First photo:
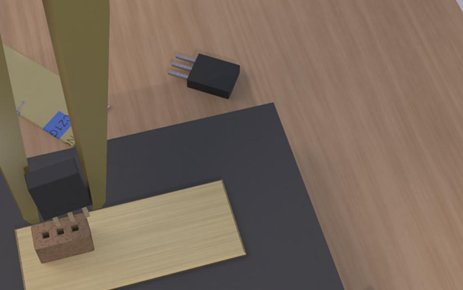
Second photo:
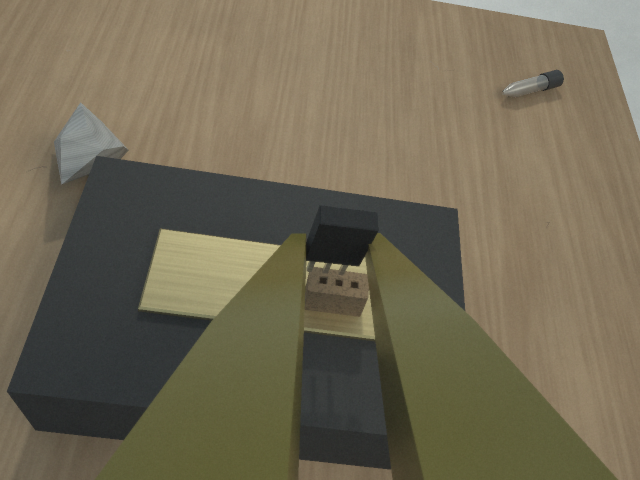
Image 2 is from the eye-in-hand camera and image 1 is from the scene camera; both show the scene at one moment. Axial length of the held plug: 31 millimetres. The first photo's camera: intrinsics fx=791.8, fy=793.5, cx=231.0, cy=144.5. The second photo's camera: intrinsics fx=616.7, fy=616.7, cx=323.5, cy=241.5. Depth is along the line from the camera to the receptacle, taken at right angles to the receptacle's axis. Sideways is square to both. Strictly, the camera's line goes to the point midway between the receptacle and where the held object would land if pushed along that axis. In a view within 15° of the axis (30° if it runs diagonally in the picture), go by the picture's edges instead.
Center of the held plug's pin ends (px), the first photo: [73, 220]
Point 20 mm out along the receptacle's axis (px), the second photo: [350, 247]
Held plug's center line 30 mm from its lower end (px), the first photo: [51, 174]
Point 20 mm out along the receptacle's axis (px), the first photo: [50, 205]
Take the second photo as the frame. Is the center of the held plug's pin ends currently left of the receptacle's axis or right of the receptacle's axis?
Left
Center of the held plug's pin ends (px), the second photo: [325, 271]
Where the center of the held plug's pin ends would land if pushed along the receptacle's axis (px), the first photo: [75, 227]
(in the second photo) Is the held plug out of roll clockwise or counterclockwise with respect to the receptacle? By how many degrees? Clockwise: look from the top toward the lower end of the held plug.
Counterclockwise, 4°
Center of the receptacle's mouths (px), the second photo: [339, 282]
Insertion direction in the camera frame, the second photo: [-0.15, 0.56, 0.81]
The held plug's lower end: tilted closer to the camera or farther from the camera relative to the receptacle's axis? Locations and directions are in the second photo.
Farther
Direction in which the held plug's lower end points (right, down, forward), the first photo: [0.06, 0.55, 0.83]
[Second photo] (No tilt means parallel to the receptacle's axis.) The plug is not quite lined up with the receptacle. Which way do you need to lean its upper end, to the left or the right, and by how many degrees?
To the left, 4°
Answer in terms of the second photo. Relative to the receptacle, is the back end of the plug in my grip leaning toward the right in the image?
Yes
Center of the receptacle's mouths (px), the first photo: [60, 231]
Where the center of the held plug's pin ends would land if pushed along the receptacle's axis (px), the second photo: [322, 280]
